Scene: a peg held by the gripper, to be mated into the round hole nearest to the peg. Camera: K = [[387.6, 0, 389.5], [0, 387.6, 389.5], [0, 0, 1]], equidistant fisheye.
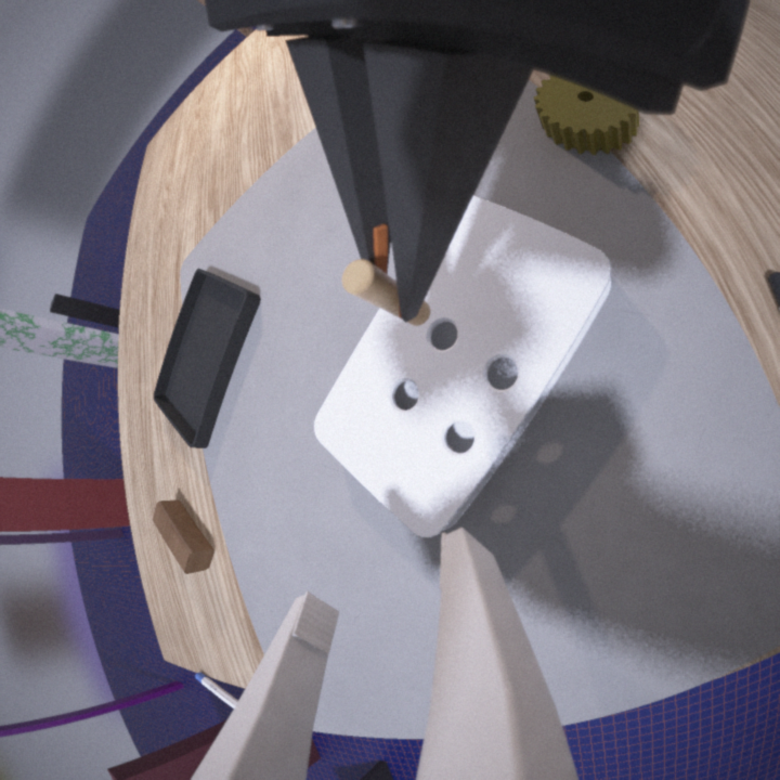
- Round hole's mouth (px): [442, 334]
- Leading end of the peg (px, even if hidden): [418, 312]
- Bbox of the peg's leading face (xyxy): [407, 301, 429, 324]
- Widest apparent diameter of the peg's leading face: 24 px
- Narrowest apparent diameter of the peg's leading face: 21 px
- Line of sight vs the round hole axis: 27°
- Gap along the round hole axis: 2.29 cm
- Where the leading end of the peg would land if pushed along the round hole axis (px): [441, 327]
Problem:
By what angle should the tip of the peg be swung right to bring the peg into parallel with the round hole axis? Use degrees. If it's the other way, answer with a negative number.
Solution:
4
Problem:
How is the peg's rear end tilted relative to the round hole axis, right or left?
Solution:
Right
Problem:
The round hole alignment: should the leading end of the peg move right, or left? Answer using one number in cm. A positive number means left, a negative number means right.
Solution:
-0.04
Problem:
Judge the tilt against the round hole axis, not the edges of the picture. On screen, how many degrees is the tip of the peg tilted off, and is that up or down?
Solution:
3°, up
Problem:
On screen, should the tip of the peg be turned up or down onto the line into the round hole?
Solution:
down
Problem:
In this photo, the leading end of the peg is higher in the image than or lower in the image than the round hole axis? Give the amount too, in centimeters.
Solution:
0.31 cm higher
